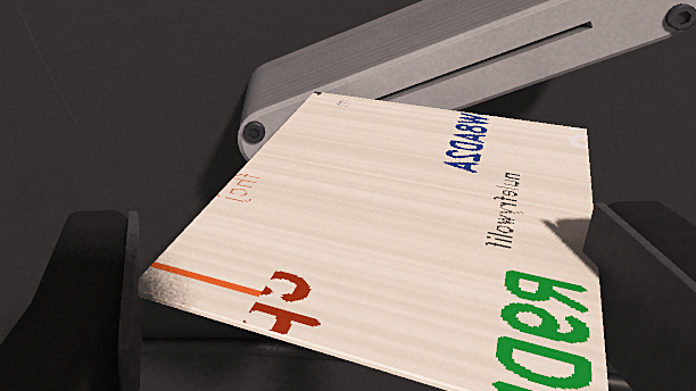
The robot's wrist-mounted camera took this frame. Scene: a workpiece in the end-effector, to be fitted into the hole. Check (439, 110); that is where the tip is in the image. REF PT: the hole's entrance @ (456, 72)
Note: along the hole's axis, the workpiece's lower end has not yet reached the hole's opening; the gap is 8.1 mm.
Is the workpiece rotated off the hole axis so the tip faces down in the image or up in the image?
up
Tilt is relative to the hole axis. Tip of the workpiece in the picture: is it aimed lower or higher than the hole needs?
higher
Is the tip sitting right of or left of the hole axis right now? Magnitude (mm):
4 mm left
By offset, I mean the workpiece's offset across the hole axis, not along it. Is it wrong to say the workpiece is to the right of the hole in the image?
Yes
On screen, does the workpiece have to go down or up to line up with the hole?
Up
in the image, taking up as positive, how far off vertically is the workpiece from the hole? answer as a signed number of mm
-6 mm
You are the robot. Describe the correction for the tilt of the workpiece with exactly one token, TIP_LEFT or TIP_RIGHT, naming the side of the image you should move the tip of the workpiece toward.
TIP_LEFT
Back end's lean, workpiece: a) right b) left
b
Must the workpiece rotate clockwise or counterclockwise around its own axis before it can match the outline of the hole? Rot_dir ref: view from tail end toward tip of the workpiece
counterclockwise
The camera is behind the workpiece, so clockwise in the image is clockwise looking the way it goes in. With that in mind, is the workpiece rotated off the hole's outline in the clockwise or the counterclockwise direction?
It's rotated off in the clockwise direction.
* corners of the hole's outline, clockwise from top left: (338, 112), (586, 22), (588, 29), (340, 118)
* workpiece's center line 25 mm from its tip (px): (420, 154)
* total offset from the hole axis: 7 mm
